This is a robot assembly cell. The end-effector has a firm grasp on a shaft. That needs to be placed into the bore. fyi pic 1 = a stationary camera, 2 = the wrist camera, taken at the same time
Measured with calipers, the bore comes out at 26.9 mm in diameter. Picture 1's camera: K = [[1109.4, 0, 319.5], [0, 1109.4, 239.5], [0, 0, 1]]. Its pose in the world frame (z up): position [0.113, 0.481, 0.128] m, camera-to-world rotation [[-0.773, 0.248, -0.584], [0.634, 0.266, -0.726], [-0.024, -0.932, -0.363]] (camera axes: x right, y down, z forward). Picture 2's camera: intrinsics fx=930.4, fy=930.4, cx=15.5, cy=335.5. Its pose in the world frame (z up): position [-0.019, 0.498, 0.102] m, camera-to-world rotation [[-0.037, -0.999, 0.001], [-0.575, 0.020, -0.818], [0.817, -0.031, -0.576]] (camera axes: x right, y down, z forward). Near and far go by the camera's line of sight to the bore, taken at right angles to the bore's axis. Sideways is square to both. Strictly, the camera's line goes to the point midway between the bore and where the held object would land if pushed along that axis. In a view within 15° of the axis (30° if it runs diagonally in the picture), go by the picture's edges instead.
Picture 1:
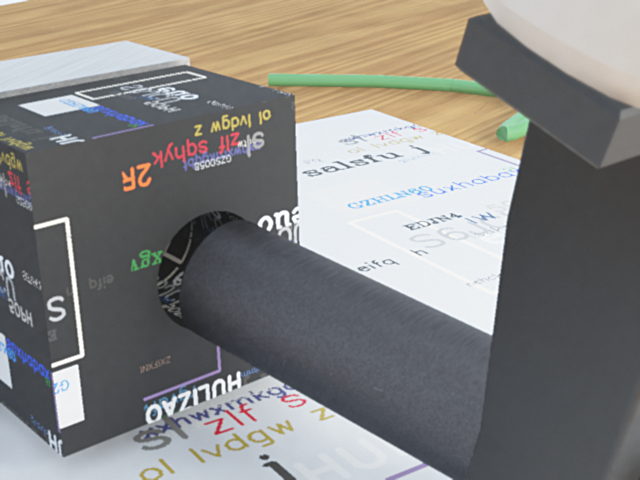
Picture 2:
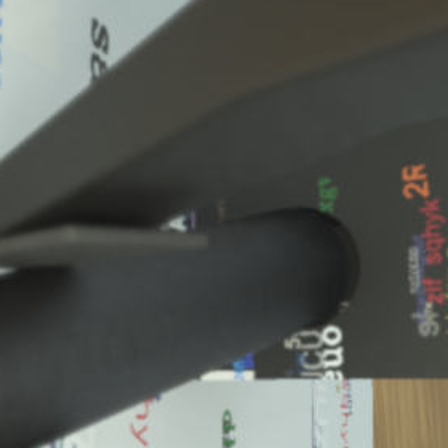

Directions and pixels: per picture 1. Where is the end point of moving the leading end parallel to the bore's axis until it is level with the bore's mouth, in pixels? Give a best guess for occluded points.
(211, 271)
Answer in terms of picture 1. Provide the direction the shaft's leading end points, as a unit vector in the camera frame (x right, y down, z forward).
[-0.76, -0.35, 0.55]
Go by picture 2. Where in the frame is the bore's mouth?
(297, 268)
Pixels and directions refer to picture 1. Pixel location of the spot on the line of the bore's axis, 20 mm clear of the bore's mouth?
(266, 299)
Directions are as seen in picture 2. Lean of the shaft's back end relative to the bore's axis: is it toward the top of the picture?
no
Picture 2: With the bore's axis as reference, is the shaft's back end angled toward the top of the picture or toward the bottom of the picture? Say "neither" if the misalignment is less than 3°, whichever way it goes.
down
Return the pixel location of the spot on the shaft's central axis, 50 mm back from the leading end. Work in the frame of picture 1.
(407, 372)
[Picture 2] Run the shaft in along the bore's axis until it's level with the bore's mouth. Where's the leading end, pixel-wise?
(297, 268)
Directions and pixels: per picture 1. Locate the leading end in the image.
(218, 274)
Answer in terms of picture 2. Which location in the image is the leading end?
(293, 268)
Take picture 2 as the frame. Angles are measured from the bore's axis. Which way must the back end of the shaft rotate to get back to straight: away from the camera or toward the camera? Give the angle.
Toward the camera, 6°
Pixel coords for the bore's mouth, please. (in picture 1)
(211, 271)
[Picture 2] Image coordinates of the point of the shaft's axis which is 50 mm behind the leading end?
(164, 311)
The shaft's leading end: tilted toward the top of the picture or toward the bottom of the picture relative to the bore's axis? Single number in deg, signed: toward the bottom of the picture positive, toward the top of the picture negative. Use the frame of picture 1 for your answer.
0
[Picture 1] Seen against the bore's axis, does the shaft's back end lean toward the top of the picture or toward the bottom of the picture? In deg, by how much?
0°
